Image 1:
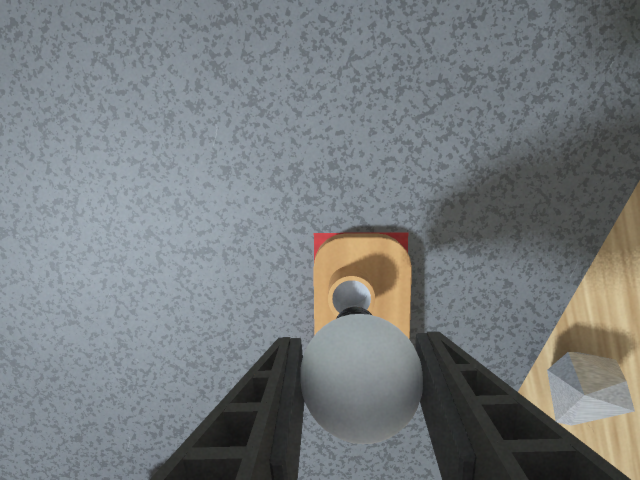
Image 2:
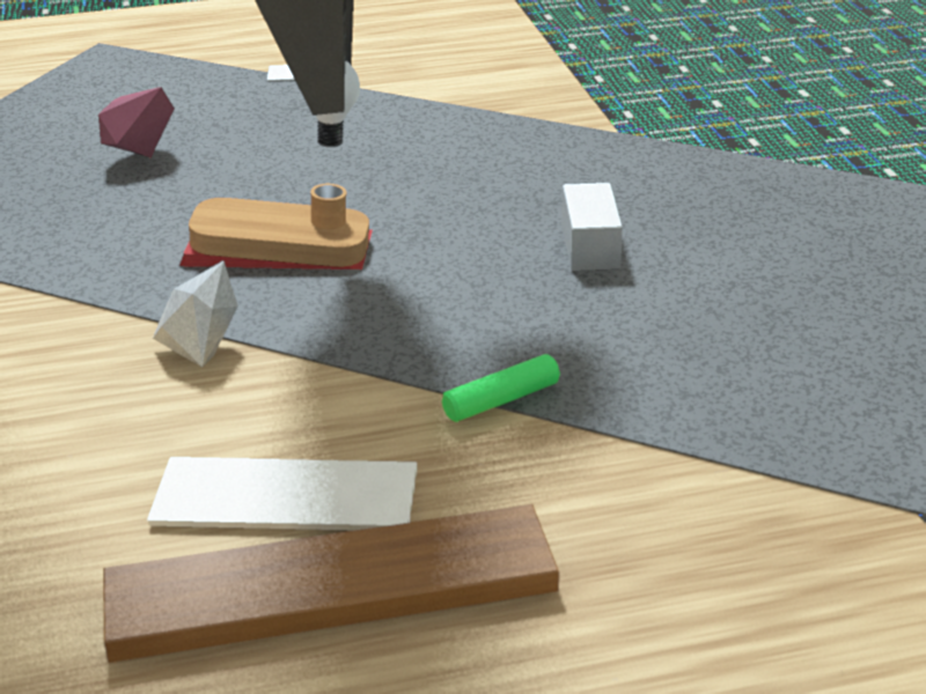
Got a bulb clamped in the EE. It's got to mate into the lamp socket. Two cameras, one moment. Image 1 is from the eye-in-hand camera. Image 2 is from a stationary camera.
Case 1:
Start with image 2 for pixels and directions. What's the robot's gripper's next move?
It's lined up and straight, so slide it straight in.
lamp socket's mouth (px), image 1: (351, 298)
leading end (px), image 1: (354, 325)
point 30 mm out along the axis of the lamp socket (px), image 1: (355, 334)
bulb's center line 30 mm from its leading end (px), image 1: (361, 383)
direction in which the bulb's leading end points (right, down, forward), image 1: [0.04, -0.17, 0.99]
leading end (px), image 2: (330, 142)
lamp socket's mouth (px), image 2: (328, 191)
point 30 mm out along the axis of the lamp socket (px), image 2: (329, 131)
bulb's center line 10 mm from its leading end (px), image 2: (330, 121)
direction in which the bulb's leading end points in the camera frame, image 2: [-0.06, 0.84, 0.55]
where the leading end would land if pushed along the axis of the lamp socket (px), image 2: (329, 191)
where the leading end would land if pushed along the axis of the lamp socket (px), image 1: (351, 297)
